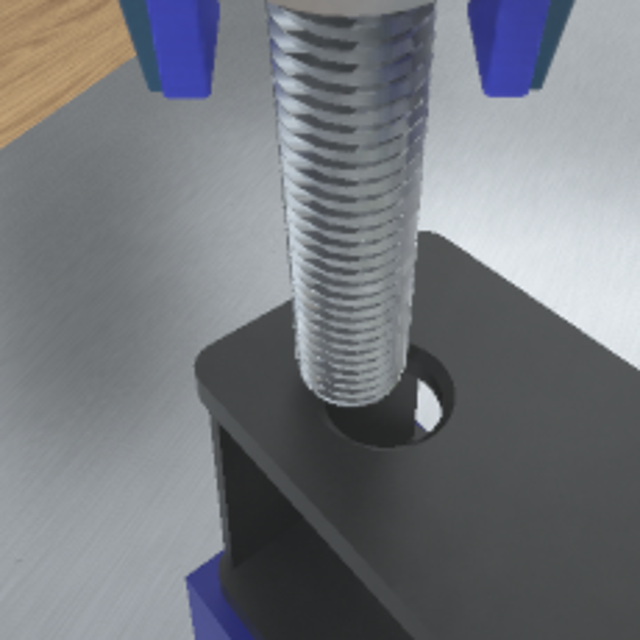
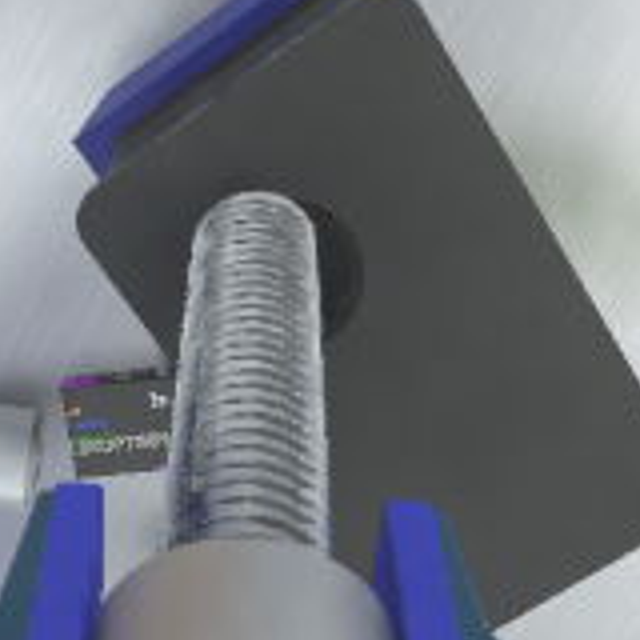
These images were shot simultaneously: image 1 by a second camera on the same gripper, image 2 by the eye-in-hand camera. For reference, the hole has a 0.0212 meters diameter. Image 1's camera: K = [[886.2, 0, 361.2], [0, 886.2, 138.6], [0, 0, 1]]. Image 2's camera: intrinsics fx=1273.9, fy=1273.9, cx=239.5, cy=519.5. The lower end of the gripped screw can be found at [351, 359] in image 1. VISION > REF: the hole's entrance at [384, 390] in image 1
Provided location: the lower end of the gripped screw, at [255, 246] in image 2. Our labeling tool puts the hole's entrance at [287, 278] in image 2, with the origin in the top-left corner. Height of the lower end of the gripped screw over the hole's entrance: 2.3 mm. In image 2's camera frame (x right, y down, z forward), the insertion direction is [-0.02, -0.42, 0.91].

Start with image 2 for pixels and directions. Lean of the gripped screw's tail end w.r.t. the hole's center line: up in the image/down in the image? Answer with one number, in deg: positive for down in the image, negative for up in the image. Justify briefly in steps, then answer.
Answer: Tip at [255, 246]
50 mm back along its center line: [249, 424]
If it were straight, that would be at [267, 336]
The difference has a component of 91.4 px down in the image
At about 7.62 px/mm, that's 91.4 / 7.62 = 12.0 mm
Its tail end leans asin(12.0 / 50) = 14° that way, so its tip points up in the image
Answer: +14

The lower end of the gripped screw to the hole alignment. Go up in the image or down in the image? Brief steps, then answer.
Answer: Tip at [255, 246], hole at [287, 278]
Gap along the axis ≈ 2.3 mm
Pushed straight in, it lands at [255, 243]
Its miss has a component of 35.5 px up in the image
Scale that way ≈ 6.17 px/mm
Offset = 35.5 / 6.17 = 5.8 mm
Answer: Down

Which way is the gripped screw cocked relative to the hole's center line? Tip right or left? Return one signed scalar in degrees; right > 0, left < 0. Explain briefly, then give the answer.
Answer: Tip at [255, 246]
50 mm back along its center line: [249, 424]
If it were straight, that would be at [267, 336]
The difference has a component of 16.3 px left
At about 7.99 px/mm, that's 16.3 / 7.99 = 2.0 mm
Its tail end leans asin(2.0 / 50) = 2° that way, so its tip points right
Answer: +2
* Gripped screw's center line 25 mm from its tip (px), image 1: [351, 280]
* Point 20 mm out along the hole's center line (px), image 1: [388, 307]
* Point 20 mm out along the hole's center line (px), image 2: [293, 311]
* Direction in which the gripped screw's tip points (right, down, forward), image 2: [0.02, -0.62, 0.78]
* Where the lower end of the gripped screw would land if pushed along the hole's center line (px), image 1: [351, 368]

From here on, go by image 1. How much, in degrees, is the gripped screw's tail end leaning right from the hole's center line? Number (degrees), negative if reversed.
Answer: 0

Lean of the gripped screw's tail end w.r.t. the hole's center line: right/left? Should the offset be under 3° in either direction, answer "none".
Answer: none
